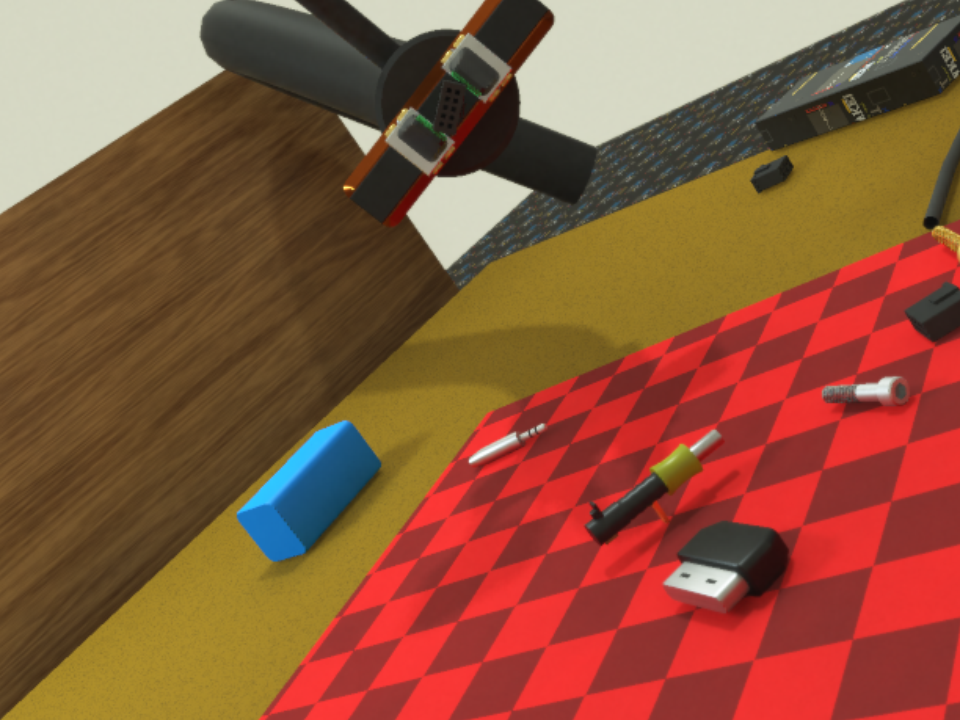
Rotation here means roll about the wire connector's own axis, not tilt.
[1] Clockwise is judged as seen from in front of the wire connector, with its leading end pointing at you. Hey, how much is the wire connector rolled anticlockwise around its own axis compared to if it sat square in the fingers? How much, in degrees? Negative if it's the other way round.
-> 25.2

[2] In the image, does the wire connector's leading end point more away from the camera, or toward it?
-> Toward
